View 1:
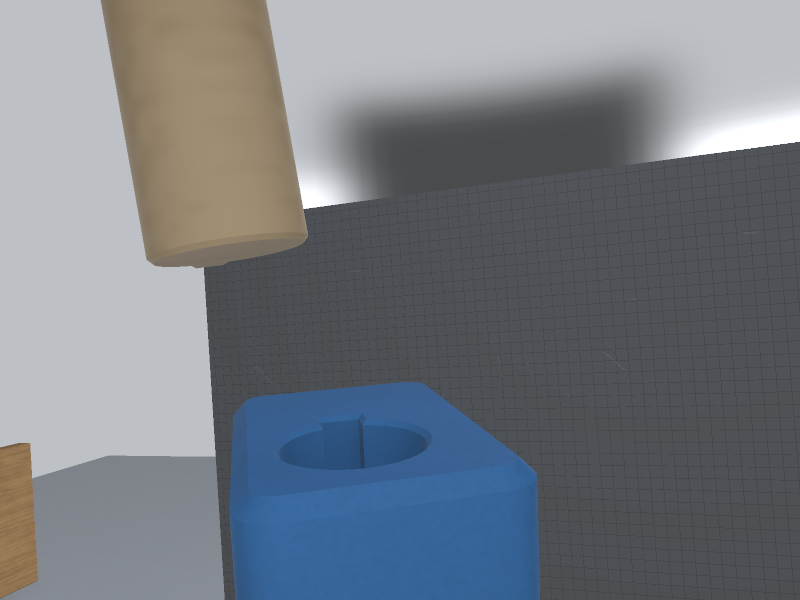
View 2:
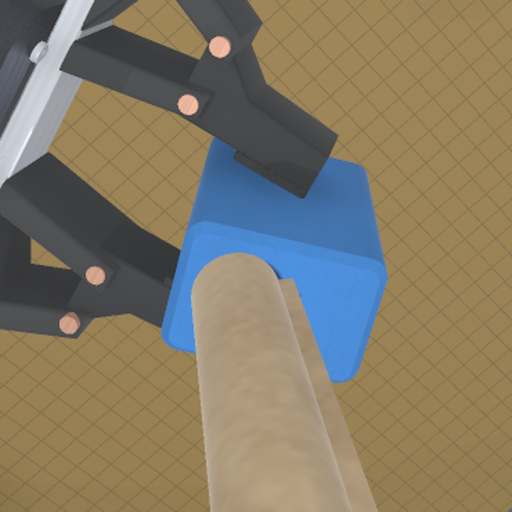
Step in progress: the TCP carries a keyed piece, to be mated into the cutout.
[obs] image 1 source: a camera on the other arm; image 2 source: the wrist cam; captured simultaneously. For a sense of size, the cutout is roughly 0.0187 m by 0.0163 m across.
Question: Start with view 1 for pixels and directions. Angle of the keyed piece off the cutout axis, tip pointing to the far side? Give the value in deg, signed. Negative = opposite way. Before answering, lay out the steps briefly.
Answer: If it were straight, the keyed piece would be seen about 89° from end-on
It's seen about 97° from end-on
Its tail end leans 97 - 89 = 8° to the far side, so its tip points to the near side
So: -8
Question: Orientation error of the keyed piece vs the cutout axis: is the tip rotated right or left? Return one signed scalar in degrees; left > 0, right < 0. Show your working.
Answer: Tip at (230, 253)
20 mm back along its center line: (195, 52)
If it were straight, that would be at (216, 42)
The difference has a component of 24.6 px left
At about 10.73 px/mm, that's 24.6 / 10.73 = 2.3 mm
Its tail end leans asin(2.3 / 20) = 7° that way, so its tip points right
So: -7
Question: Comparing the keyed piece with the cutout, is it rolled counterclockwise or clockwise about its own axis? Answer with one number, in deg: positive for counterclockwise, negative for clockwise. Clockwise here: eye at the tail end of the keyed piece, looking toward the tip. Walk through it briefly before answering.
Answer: Across its tip, its midline runs from (154, 262) to (299, 245)
Matched to the cutout, that would run from (154, 264) to (303, 242)
So it's rolled about 15° counterclockwise
So: +15
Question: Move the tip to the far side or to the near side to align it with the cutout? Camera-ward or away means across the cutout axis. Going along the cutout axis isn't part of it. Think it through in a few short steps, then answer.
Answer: View 1: tip at (230, 253), cutout at (353, 441)
View 2: tip at (235, 293), cutout at (244, 295)
Let g be the gap along the axis, d the offset away from view 1's camera, and s the offset to the right in view 1
s ≈ -11.4 mm
In view 1 it looks 18.7 mm out along the axis: 0.95 g + 0.3 d + 0.02 s = 18.7
In view 2 it looks -1.6 mm across the axis (right is positive): 0.98 d - 0.21 s = -1.6
Solving: g = 21.2 mm, d = -4.1 mm
So: far side
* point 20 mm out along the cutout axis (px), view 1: (343, 259)
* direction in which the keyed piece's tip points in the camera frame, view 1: [0.18, 0.98, 0.00]
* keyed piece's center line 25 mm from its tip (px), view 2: (249, 363)
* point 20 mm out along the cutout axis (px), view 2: (238, 349)
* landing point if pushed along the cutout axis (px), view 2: (242, 240)
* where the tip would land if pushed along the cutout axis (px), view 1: (245, 464)
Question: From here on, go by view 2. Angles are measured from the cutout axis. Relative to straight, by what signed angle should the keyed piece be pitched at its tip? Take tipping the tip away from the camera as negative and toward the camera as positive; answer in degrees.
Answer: +5°
